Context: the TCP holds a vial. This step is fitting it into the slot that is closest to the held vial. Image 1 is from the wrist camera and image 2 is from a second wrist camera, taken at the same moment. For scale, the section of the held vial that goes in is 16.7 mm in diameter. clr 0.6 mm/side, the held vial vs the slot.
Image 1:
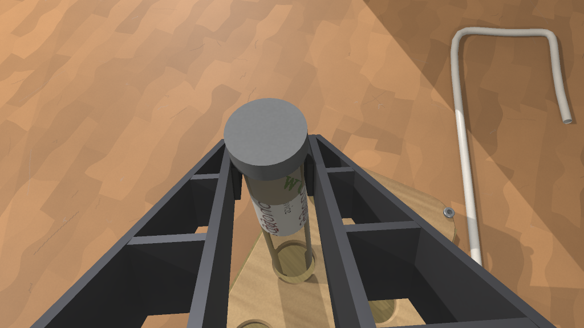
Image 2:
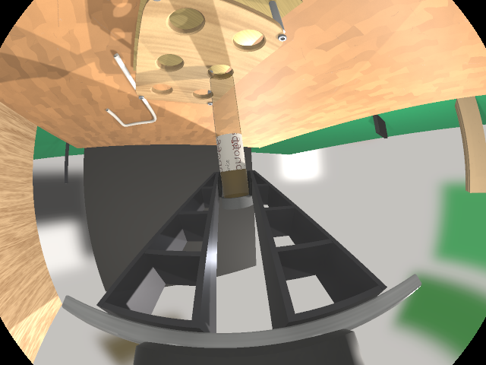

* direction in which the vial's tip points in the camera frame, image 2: [-0.13, -0.99, -0.07]
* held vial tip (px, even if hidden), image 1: (292,258)
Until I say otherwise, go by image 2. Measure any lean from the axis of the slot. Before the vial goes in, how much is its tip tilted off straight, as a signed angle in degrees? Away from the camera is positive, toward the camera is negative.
-3°
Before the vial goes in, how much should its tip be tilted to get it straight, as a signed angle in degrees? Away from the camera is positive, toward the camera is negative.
+3°
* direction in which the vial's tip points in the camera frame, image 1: [0.07, 0.53, 0.84]
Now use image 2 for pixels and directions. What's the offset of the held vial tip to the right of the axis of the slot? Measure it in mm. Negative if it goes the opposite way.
1.0
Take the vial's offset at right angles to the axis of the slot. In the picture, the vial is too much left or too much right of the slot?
Too much right
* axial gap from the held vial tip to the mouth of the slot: 5.2 mm
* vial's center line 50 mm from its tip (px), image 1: (281,205)
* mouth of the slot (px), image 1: (294,261)
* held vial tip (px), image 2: (221,78)
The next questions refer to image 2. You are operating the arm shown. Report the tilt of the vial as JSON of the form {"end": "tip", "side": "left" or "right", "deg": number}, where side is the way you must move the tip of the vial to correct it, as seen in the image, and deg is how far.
{"end": "tip", "side": "right", "deg": 5}
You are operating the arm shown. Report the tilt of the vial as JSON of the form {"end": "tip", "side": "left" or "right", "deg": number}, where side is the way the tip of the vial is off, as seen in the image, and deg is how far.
{"end": "tip", "side": "left", "deg": 5}
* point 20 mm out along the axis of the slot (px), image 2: (220,95)
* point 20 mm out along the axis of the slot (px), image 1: (295,246)
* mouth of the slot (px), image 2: (220,72)
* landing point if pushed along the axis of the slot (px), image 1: (292,261)
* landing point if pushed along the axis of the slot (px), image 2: (221,72)
